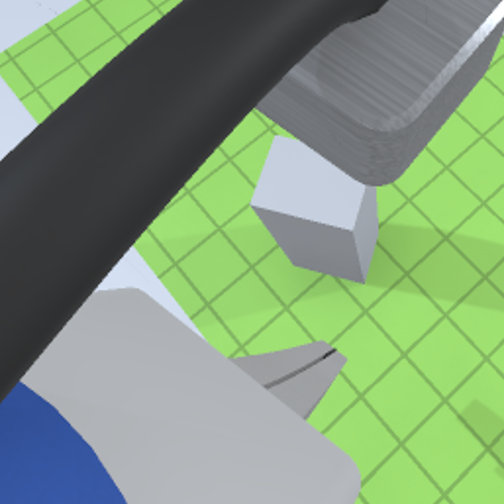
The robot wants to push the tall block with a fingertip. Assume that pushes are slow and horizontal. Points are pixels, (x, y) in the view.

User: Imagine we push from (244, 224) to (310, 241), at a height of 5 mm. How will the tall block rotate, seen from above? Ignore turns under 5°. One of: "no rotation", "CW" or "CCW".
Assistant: no rotation
